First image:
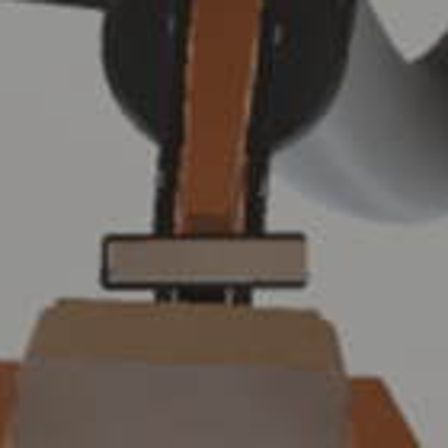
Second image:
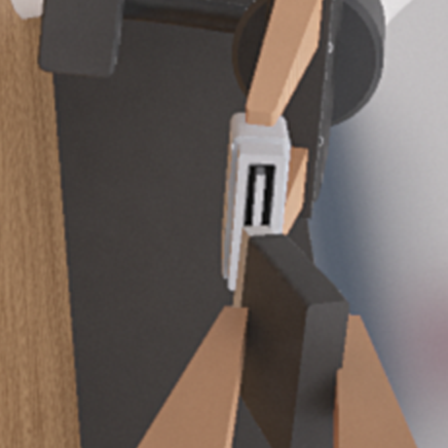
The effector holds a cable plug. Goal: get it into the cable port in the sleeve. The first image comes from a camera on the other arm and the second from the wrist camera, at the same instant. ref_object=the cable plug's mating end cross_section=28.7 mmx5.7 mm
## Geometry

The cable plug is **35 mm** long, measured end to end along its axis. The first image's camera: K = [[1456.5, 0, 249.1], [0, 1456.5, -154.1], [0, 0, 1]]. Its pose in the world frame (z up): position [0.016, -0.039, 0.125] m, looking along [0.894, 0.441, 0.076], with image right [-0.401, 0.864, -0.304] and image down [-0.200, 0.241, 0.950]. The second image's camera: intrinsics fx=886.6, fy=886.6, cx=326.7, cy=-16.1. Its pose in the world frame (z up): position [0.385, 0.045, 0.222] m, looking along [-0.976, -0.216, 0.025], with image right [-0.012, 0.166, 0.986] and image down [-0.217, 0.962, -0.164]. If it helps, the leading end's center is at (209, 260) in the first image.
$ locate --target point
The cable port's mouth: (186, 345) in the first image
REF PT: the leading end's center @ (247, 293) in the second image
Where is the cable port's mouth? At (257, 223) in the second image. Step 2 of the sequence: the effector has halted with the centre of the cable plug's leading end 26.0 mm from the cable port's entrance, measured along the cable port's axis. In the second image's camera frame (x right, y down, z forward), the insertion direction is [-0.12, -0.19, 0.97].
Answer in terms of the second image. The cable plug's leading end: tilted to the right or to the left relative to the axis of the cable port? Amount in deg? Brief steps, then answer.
Leading end at (247, 293)
30 mm back along its center line: (306, 371)
If it were straight, that would be at (252, 387)
The difference has a component of 55.6 px to the right
At about 5.85 px/mm, that's 55.6 / 5.85 = 9.5 mm
Its back end leans asin(9.5 / 30) = 18° that way, so its leading end points to the left
Answer: Left, 18°
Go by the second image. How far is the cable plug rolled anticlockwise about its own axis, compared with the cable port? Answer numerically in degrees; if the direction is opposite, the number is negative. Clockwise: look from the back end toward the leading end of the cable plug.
-3
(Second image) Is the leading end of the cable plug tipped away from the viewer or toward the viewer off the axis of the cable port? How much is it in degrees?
Away, 1°
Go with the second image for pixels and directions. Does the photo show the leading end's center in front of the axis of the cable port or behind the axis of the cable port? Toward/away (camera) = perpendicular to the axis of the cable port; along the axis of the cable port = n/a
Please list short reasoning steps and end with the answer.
The second image: leading end at (247, 293), cable port at (257, 223)
The first image: leading end at (209, 260), cable port at (186, 345)
Let g be the gap along the axis, d the offset away from the second image's camera, and s the offset to the right in the second image
s ≈ -3.2 mm
In the second image it looks 13.4 mm out along the axis: 0.44 g + 0.9 d + 0.02 s = 13.4
In the first image it looks 2.6 mm across the axis (right is positive): 0.99 d - 0.15 s = 2.6
Solving: g = 26.2 mm, d = 2.1 mm
Answer: Behind
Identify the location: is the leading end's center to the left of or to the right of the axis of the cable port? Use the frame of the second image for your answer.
Left
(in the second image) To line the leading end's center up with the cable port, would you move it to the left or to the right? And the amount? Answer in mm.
Right, 3.2 mm
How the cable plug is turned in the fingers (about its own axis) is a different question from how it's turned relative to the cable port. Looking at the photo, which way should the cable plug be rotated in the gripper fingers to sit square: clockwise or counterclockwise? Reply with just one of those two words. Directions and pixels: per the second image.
counterclockwise
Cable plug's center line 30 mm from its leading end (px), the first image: (194, 263)
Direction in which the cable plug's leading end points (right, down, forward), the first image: [0.11, -0.28, -0.95]
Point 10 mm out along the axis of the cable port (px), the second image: (258, 244)
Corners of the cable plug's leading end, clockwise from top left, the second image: (241, 226), (267, 224), (252, 358), (226, 362)
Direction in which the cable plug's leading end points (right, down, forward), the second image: [-0.43, -0.14, 0.89]
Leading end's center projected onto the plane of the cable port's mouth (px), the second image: (243, 233)
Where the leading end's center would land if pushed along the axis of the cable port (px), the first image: (208, 323)
